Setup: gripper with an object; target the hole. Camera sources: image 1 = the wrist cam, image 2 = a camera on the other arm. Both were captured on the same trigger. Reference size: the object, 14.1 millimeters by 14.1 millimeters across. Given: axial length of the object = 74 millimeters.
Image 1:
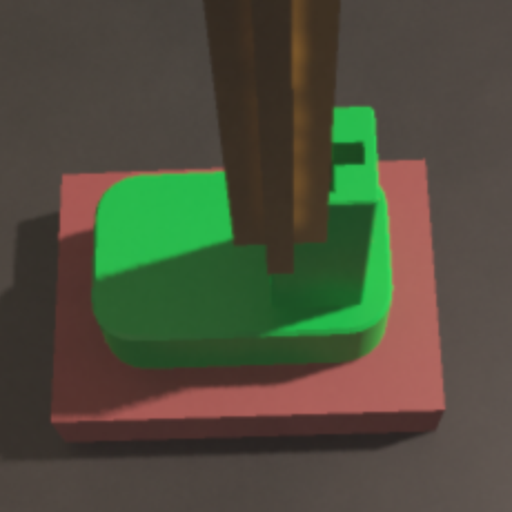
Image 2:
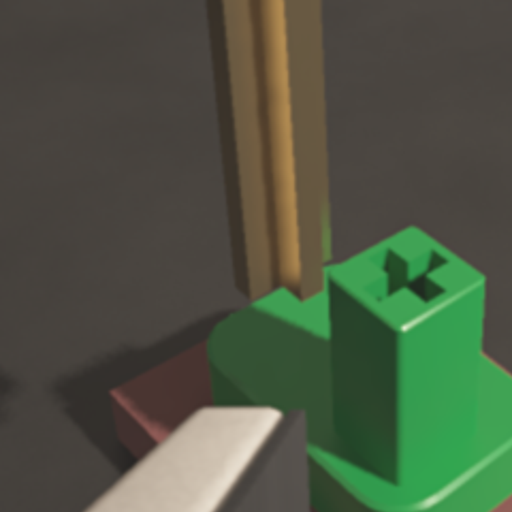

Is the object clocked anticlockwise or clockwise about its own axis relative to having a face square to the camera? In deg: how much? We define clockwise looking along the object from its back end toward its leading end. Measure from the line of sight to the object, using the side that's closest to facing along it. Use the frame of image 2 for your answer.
anticlockwise, 33°
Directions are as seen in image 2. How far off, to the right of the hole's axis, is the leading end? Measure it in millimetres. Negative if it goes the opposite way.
-18.4
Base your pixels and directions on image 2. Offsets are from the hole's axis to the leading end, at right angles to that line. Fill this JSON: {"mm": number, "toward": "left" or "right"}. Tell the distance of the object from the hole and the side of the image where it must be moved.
{"mm": 18.4, "toward": "right"}
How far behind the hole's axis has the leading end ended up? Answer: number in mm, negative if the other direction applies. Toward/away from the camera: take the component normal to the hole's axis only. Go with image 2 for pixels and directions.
-4.9
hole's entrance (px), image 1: (320, 154)
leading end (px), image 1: (279, 234)
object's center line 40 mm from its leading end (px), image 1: (273, 43)
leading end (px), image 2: (284, 275)
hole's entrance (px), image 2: (406, 274)
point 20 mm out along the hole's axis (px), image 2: (407, 173)
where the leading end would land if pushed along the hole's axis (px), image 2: (286, 302)
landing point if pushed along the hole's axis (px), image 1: (280, 252)
